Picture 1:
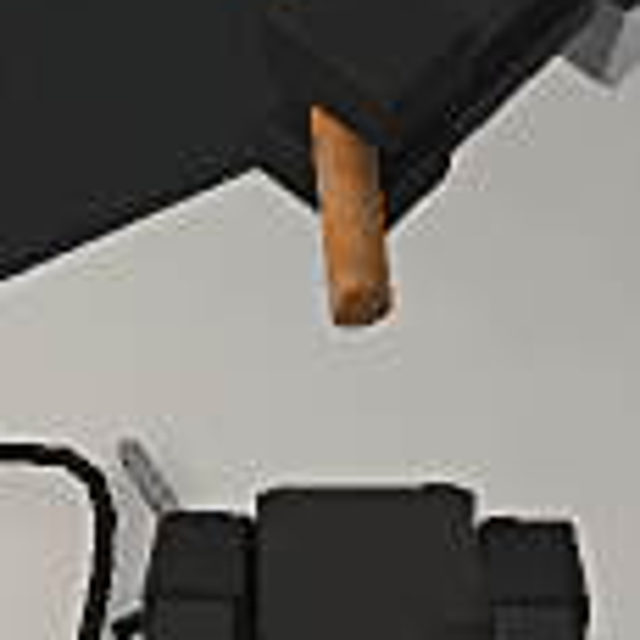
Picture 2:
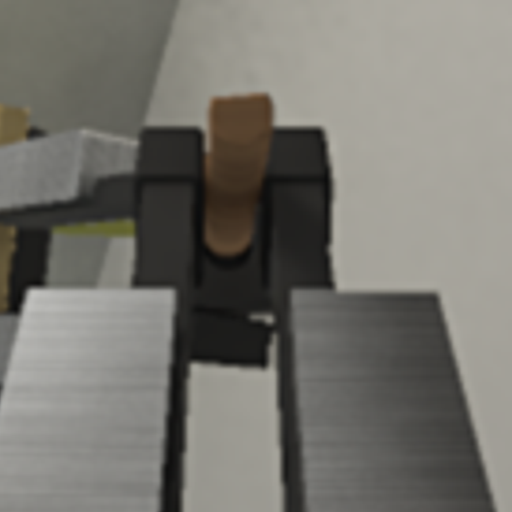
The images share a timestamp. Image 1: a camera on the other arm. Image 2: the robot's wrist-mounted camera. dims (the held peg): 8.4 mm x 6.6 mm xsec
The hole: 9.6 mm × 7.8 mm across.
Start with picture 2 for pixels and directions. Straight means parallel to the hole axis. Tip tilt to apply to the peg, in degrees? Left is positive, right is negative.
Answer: -2°
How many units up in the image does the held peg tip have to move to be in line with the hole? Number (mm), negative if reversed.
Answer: 2
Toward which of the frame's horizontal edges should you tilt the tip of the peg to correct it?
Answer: Toward the top edge
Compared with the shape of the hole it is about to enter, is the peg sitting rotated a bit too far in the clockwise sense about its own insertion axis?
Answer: No
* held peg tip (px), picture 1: (356, 309)
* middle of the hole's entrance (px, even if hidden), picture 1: (349, 528)
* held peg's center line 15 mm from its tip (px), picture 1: (346, 204)
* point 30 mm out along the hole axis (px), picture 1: (337, 293)
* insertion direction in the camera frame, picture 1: [0.05, 0.89, -0.46]
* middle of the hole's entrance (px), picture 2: (228, 247)
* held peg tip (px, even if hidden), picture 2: (227, 232)
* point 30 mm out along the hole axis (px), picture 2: (227, 218)
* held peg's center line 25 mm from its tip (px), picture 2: (231, 198)
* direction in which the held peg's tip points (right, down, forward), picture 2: [0.00, 0.30, 0.95]
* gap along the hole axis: 28 mm
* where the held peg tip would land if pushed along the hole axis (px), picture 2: (228, 257)
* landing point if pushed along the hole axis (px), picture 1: (369, 528)
